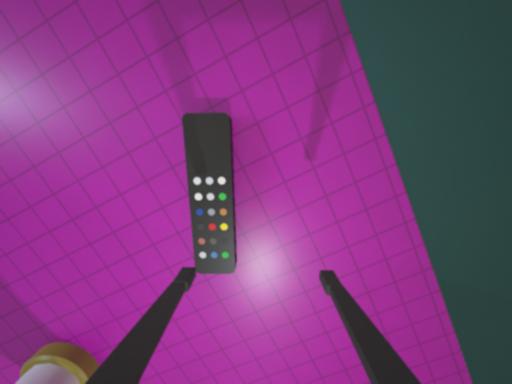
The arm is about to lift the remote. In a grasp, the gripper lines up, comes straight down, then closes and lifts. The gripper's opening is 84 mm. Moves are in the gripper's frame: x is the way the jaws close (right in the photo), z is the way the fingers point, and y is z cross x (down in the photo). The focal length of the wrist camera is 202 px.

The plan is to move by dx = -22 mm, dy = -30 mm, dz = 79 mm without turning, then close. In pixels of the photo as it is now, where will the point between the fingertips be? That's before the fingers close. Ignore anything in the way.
(237, 200)

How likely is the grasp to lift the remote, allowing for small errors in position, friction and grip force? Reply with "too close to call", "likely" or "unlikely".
unlikely
